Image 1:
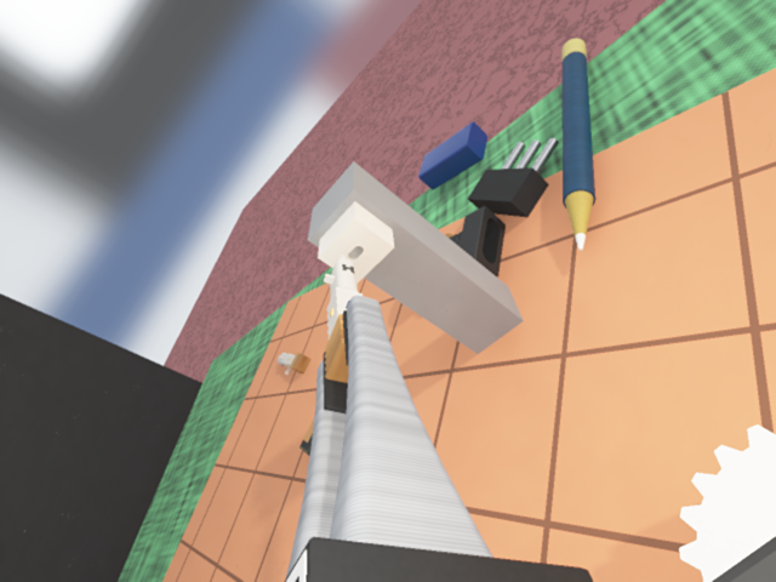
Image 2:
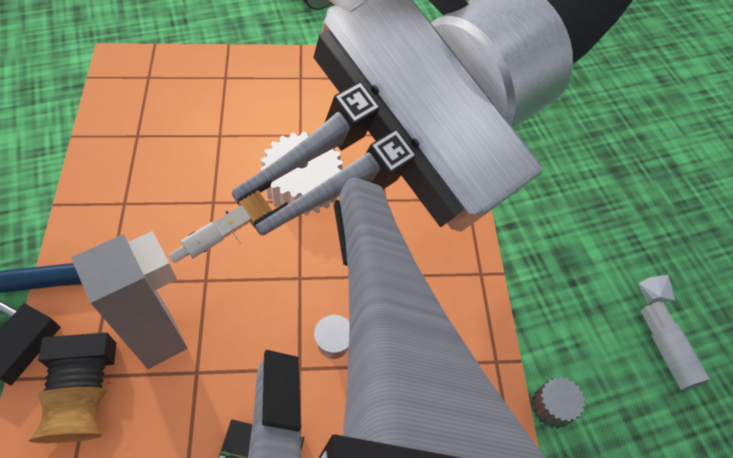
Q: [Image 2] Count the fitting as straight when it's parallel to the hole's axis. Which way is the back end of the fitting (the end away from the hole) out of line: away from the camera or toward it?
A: Away from the camera
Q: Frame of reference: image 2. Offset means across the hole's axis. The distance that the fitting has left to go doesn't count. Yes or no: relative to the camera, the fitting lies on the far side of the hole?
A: No
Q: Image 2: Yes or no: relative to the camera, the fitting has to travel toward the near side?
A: No
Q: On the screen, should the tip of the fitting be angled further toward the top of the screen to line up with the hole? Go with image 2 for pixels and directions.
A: Yes
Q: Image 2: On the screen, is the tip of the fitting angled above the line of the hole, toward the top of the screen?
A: No
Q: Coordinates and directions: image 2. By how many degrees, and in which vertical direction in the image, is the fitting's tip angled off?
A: 6° down
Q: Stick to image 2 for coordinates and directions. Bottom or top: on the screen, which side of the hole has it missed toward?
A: bottom
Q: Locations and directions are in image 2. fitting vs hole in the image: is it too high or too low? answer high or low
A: low
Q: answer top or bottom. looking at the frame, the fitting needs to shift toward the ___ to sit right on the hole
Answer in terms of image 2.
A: top
